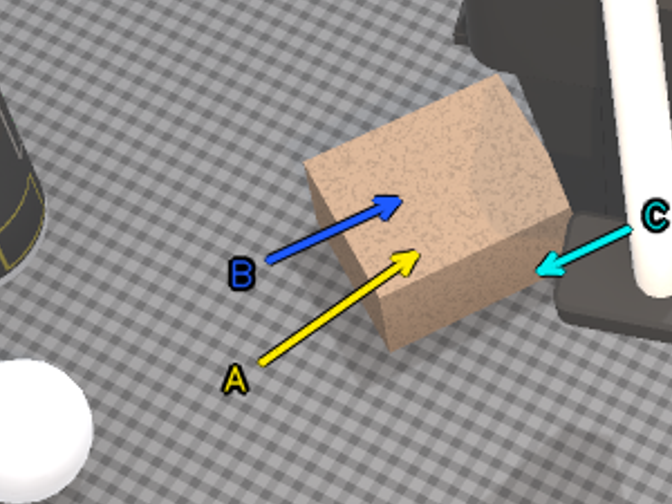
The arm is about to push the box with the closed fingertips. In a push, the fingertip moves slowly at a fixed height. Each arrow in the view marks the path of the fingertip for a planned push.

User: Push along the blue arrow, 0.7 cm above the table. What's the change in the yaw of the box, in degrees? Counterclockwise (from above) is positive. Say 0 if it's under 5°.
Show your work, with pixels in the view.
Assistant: The push goes from (269, 260) to (396, 201).
In the view, it goes mostly right.
The center of mass is at (444, 212). Projected to the push's height, it's at (446, 232).
The push's line passes above the center of mass.
Pushing right, above the center of mass, turns it clockwise.
Answer: -30
